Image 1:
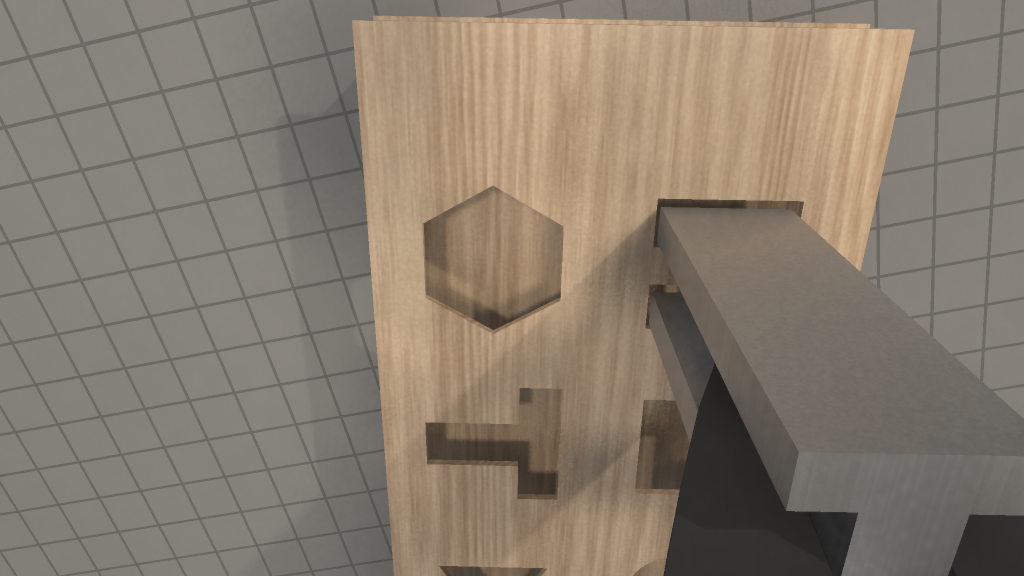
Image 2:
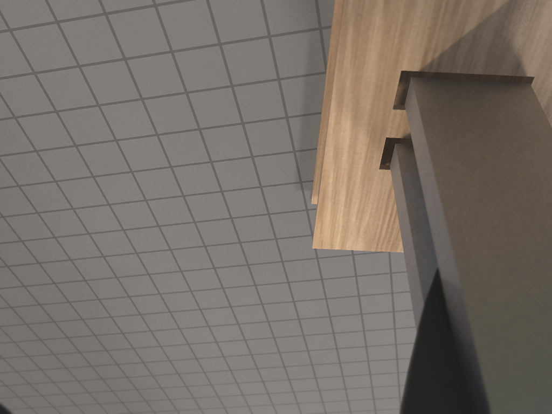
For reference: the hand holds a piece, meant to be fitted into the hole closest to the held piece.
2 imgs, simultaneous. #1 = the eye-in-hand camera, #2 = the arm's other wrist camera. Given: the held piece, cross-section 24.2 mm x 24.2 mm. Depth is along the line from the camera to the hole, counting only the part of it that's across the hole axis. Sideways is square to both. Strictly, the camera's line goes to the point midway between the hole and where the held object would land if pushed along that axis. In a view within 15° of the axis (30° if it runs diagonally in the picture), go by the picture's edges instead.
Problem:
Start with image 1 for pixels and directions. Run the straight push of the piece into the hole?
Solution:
Yes. It's lined up and straight, so push it straight in.
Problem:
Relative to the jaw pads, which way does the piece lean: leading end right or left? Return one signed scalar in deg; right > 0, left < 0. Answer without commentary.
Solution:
0
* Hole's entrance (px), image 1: (721, 267)
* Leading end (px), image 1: (717, 268)
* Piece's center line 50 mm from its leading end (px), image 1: (813, 419)
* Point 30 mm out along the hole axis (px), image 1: (769, 340)
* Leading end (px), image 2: (455, 127)
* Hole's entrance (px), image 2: (450, 126)
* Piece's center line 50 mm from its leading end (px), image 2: (514, 324)
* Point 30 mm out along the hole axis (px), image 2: (481, 229)
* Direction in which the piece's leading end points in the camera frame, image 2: [0.03, -0.72, 0.70]
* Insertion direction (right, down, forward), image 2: [0.03, -0.72, 0.69]
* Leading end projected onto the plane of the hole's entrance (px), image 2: (454, 126)
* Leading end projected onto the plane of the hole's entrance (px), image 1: (716, 267)
